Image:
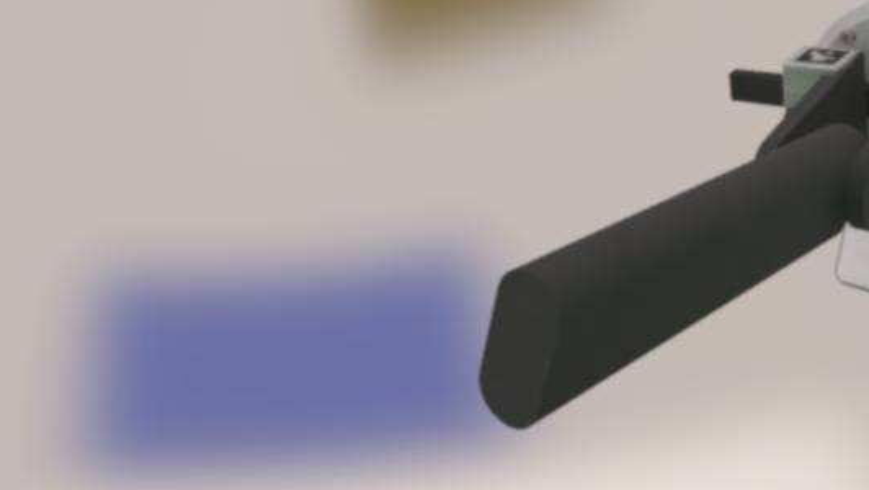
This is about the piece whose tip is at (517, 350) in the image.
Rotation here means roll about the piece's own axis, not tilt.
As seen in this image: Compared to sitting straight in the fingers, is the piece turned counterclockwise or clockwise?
clockwise
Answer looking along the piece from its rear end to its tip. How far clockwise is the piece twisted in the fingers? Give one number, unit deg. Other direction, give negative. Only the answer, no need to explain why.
-16
